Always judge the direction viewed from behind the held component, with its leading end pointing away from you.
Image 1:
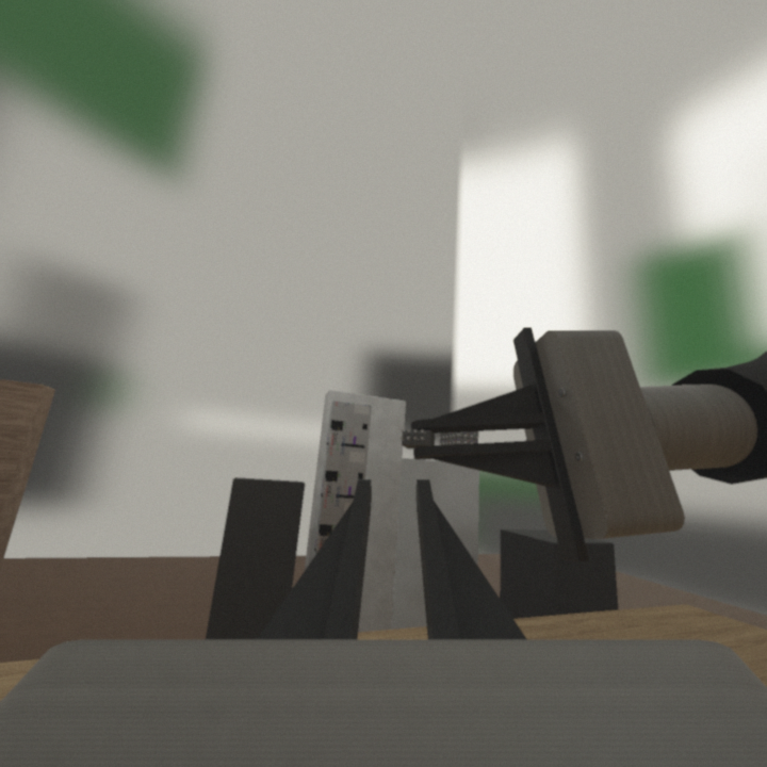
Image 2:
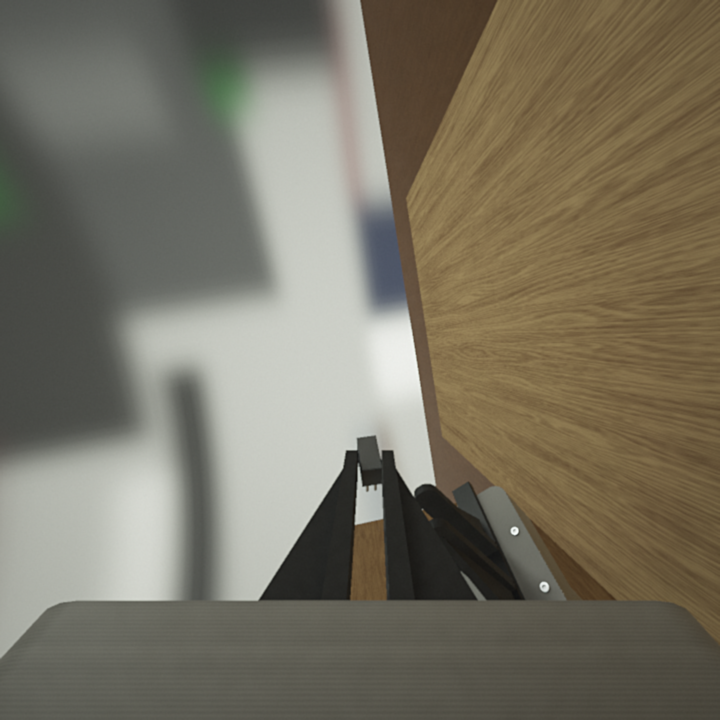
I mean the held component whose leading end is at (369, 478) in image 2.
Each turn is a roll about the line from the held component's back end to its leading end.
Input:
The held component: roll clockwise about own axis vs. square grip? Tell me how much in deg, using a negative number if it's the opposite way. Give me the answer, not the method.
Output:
-9
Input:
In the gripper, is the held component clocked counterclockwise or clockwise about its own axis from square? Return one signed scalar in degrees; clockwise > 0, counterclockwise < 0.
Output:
-9
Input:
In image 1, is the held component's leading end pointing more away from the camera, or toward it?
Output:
toward
